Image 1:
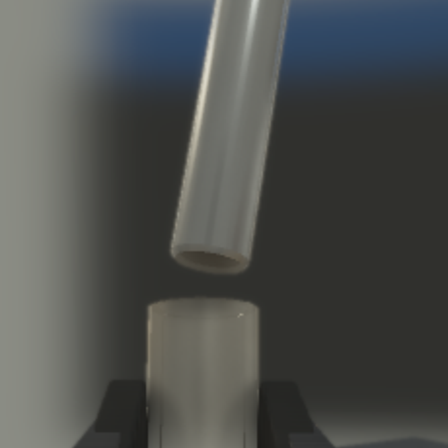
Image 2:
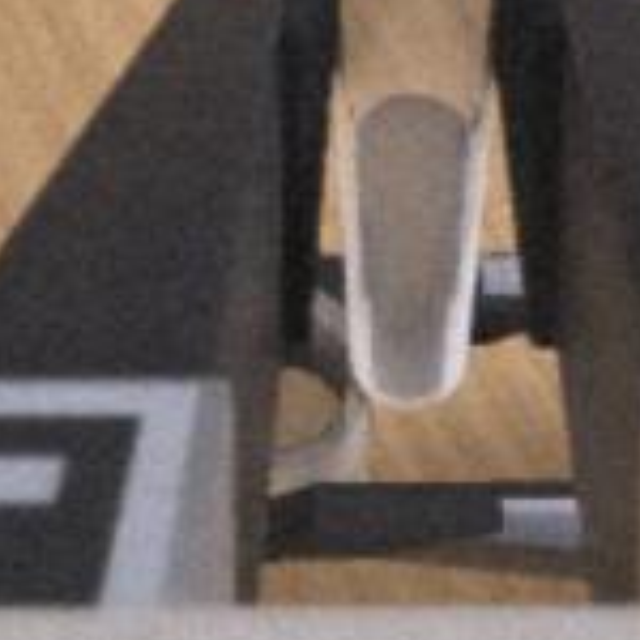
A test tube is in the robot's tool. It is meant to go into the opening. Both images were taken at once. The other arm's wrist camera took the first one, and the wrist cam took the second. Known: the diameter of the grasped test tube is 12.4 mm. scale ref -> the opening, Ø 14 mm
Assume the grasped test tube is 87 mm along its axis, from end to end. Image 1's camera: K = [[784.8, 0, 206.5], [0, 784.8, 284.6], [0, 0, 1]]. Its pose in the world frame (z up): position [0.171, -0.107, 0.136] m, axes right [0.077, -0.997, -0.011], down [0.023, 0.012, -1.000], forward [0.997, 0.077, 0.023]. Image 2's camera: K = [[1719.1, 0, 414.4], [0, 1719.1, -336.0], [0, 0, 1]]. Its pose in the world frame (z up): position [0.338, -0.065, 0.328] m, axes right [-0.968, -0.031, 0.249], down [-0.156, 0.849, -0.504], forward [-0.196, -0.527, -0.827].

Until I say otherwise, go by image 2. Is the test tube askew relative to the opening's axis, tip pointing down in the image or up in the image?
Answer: down

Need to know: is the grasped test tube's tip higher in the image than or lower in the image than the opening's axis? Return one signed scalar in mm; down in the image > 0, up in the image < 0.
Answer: -2

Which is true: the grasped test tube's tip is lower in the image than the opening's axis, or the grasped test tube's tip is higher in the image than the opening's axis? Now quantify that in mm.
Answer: higher, 2 mm

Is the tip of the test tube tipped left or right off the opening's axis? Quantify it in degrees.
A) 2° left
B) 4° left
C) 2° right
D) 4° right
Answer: C

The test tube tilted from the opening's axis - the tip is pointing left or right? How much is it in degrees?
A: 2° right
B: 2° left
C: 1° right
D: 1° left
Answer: A
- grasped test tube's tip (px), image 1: (209, 263)
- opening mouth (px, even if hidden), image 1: (203, 308)
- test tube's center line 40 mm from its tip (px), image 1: (246, 37)
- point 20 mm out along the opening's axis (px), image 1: (204, 197)
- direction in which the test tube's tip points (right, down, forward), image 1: [-0.16, 0.95, -0.25]
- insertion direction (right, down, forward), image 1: [-0.01, 0.97, -0.23]
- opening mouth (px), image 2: (283, 374)
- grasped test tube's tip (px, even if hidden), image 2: (408, 352)
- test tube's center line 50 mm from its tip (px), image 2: (412, 143)
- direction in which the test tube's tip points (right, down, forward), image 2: [-0.01, 0.65, 0.76]
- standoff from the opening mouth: 5 mm
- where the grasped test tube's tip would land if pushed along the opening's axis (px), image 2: (406, 360)
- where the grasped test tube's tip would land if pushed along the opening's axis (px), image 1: (208, 292)
